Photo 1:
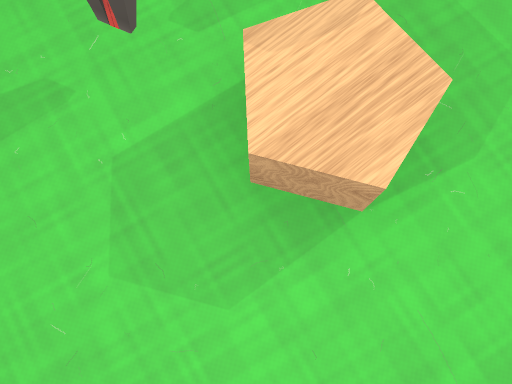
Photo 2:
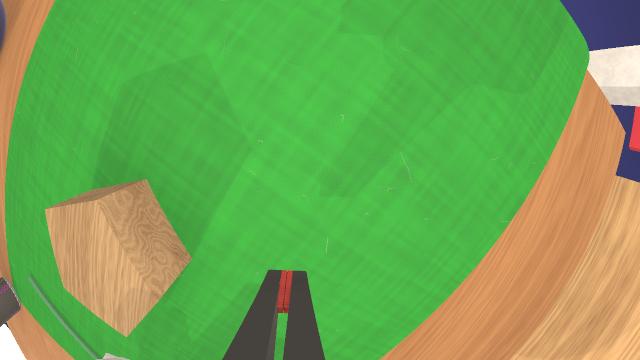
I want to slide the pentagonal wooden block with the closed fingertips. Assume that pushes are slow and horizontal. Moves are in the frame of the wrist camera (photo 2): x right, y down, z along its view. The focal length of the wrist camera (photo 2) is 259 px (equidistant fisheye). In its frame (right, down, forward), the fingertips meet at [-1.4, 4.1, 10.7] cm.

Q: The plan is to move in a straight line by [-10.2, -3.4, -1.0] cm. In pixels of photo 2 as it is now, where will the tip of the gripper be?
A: [93, 192]

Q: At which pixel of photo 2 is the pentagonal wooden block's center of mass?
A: [113, 254]

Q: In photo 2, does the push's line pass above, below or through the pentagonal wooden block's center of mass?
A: Above it

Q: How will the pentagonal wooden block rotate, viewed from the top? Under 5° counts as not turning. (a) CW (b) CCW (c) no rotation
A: b

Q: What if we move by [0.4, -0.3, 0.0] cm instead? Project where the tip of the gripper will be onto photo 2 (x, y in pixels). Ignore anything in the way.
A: [297, 266]

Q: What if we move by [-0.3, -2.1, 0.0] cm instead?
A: [280, 225]

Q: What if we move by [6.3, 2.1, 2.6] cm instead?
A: [405, 288]
